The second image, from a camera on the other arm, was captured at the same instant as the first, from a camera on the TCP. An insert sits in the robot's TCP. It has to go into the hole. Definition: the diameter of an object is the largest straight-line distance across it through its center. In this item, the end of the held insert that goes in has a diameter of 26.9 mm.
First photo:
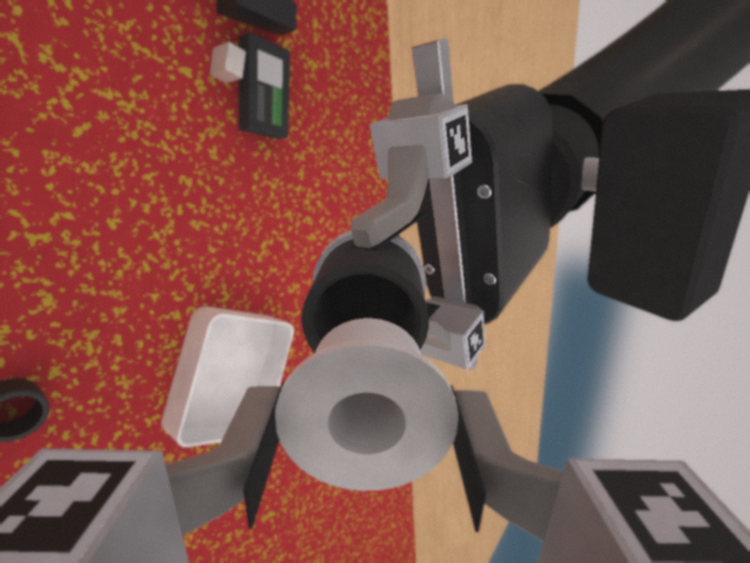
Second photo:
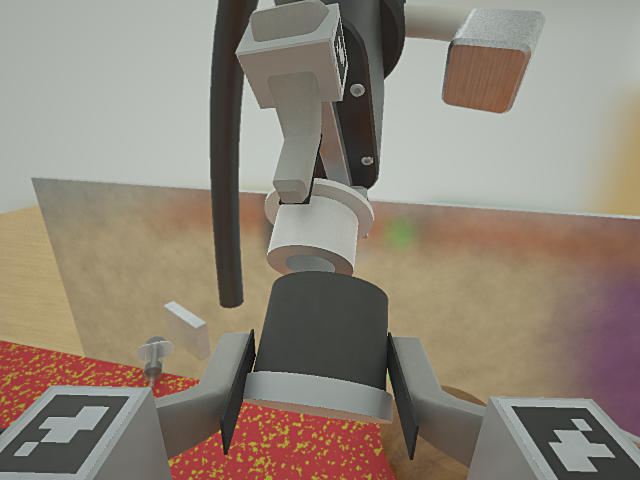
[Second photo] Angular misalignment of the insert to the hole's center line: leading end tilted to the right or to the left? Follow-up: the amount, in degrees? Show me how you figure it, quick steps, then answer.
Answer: Leading end at (309, 266)
10 mm back along its center line: (314, 238)
If it were straight, that would be at (314, 238)
The difference has a component of 0.3 px to the right
At about 3.1 px/mm, that's 0.3 / 3.1 = 0.1 mm
Its back end leans asin(0.1 / 10) = 1° that way, so its leading end points to the left
Answer: Left, 1°
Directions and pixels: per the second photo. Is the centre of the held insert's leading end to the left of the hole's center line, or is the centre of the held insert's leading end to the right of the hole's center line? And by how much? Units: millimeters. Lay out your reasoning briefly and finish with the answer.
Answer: Leading end at (309, 266), hole at (329, 297)
Gap along the axis ≈ 9.2 mm
Pushed straight in, it lands at (305, 294)
Its miss has a component of 24.3 px to the left
Scale that way ≈ 3.43 px/mm
Offset = 24.3 / 3.43 = 7.1 mm
Answer: Left, 7.1 mm
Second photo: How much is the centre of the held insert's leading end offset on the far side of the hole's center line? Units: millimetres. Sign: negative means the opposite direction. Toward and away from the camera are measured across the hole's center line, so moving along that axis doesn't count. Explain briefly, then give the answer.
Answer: The second photo: leading end at (309, 266), hole at (329, 297)
The first photo: leading end at (368, 367), hole at (364, 323)
Let g be the gap along the axis, d the offset away from the second photo's camera, and s the offset to the right in the second photo
s ≈ -7.1 mm
In the second photo it looks 8.5 mm out along the axis: 0.93 g - 0.36 d - 0.01 s = 8.5
In the first photo it looks 2.1 mm across the axis (right is positive): -0.93 d - 0.36 s = 2.1
Solving: g = 9.3 mm, d = 0.5 mm
Answer: 0.5
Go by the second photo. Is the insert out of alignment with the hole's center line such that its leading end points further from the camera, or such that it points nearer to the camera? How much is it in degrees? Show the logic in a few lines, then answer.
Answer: Leading end at (309, 266)
10 mm back along its center line: (314, 238)
If it were straight, that would be at (314, 238)
The difference has a component of 0.6 px nearer to the camera
At about 1.61 px/mm, that's 0.6 / 1.61 = 0.4 mm
Its back end leans asin(0.4 / 10) = 2° that way, so its leading end points further from the camera
Answer: Further, 2°
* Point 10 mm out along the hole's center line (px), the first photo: (362, 344)
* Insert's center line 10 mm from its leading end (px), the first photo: (367, 393)
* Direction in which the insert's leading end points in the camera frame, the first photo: [0.00, -0.37, 0.93]
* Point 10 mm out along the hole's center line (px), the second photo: (333, 266)
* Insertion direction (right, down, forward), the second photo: [-0.13, 0.85, -0.52]
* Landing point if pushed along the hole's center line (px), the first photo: (369, 346)
